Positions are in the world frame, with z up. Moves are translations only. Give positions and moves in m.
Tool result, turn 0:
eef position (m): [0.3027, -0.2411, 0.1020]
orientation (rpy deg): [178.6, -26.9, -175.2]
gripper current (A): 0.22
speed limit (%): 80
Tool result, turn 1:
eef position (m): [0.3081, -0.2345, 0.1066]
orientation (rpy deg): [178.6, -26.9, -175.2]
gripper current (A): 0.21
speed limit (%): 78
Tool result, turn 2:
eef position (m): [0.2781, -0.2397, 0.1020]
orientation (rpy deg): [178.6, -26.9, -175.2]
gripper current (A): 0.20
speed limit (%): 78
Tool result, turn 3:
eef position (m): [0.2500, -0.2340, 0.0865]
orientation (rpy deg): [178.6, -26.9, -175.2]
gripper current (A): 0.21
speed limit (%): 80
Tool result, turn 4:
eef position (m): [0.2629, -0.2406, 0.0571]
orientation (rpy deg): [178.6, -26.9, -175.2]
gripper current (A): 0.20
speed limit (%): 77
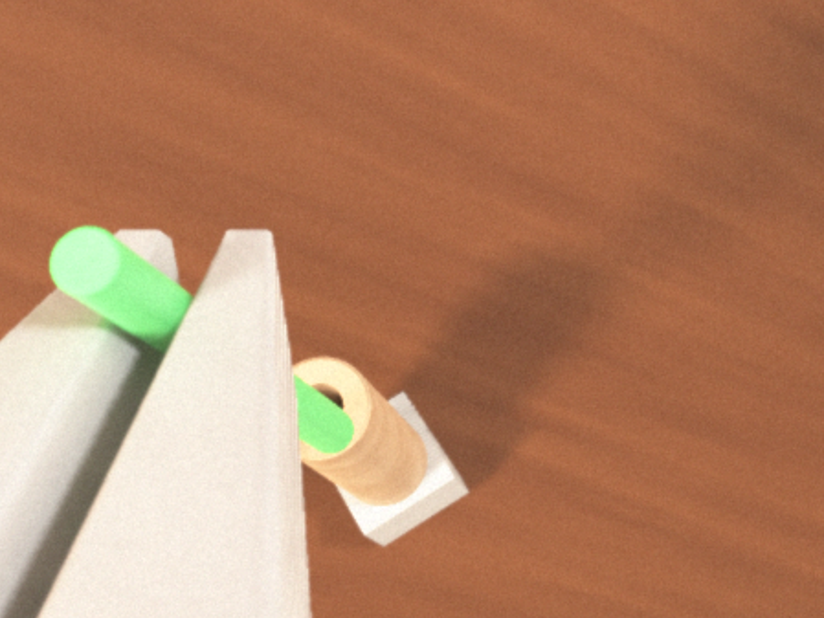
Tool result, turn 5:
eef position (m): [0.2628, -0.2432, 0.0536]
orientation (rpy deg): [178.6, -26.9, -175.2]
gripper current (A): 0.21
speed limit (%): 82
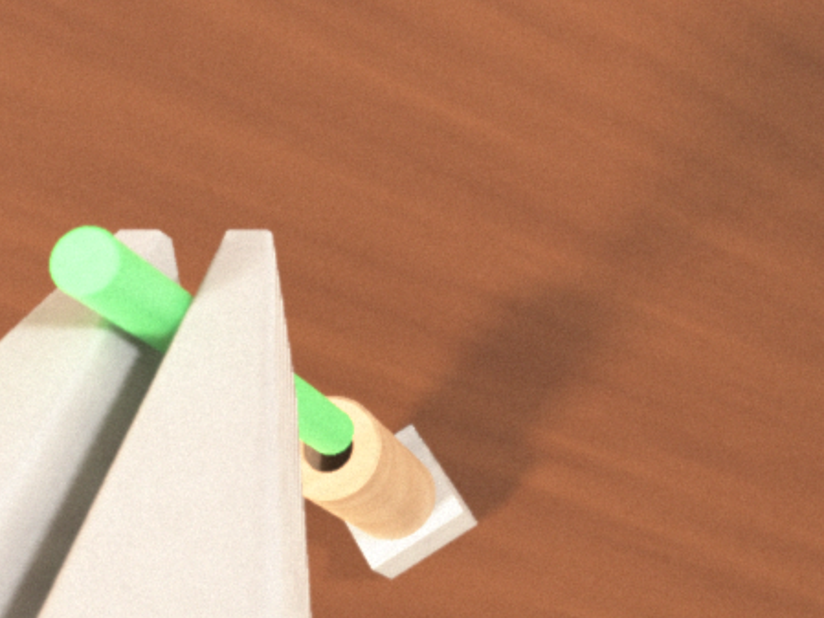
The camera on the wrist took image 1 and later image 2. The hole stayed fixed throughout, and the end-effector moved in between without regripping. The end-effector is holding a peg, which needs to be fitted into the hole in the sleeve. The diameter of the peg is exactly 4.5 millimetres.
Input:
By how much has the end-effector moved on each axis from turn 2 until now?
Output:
[-0.0153, -0.0035, -0.0484]
